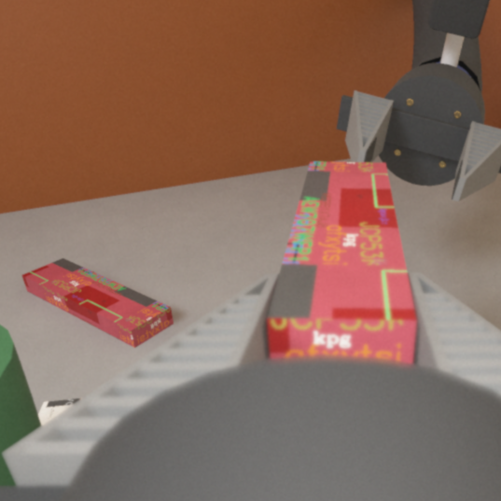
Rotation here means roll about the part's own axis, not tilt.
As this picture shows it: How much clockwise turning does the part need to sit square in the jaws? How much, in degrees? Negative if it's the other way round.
-1.6
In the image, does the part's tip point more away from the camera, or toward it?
Away
